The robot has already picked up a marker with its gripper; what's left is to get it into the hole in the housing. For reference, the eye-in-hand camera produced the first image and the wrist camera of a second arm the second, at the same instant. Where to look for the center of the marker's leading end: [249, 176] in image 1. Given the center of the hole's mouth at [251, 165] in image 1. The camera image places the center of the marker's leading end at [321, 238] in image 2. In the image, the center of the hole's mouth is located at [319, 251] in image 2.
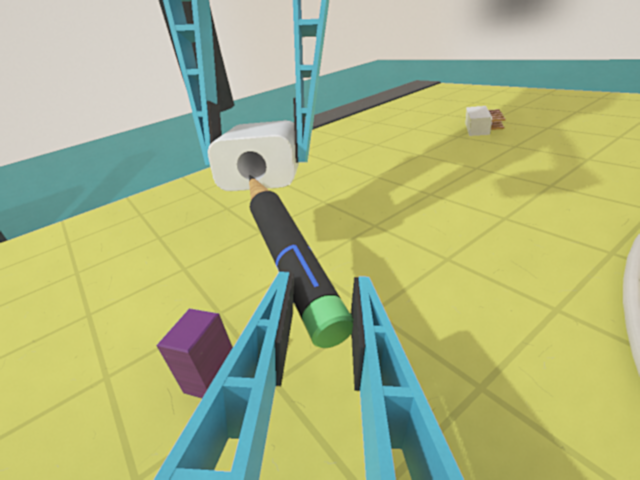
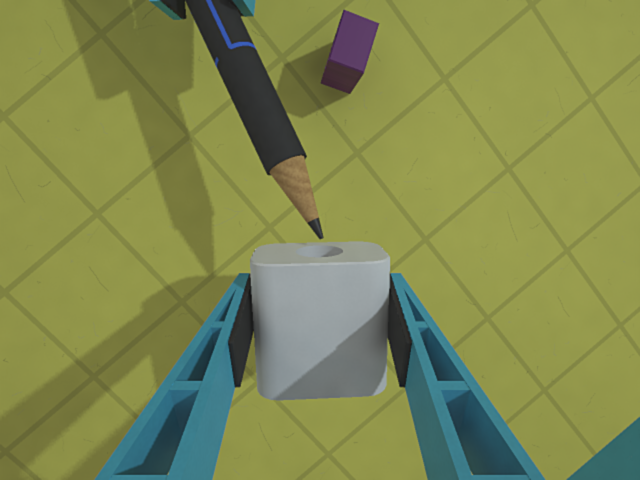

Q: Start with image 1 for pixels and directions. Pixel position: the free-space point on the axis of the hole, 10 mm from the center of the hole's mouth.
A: [247, 171]

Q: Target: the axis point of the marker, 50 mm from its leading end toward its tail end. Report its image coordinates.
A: [280, 232]

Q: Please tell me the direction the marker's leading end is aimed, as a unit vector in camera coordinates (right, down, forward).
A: [-0.39, -0.60, 0.70]

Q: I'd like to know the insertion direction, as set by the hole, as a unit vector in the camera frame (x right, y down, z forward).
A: [0.04, -0.45, 0.89]

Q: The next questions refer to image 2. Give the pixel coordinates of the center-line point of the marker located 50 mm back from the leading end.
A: [259, 108]

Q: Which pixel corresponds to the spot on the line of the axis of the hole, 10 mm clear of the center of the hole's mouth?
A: [318, 221]

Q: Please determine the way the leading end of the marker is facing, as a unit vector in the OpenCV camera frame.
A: [0.43, 0.90, -0.03]

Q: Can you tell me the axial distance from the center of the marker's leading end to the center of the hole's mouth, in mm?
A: 3.1 mm

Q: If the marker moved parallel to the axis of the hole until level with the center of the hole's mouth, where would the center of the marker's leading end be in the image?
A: [321, 247]

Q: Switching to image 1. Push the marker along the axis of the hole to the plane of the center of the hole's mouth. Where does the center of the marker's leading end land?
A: [251, 174]

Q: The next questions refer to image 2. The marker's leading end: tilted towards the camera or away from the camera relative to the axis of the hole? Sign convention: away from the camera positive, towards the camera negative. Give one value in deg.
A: -15

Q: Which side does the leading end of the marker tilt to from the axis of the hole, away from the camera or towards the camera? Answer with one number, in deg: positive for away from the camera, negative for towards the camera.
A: -15

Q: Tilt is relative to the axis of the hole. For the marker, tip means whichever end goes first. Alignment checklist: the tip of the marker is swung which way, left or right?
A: right

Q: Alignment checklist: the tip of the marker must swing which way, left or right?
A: left

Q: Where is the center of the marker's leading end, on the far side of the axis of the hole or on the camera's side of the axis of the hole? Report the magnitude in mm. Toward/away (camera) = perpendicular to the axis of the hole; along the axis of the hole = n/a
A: Far side, 4.5 mm

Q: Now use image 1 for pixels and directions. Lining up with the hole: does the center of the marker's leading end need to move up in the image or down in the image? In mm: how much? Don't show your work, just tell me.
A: Up, 4.6 mm

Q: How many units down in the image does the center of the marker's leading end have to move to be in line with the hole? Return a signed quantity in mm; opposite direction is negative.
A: -4.6

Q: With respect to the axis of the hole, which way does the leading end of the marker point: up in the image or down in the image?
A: Up
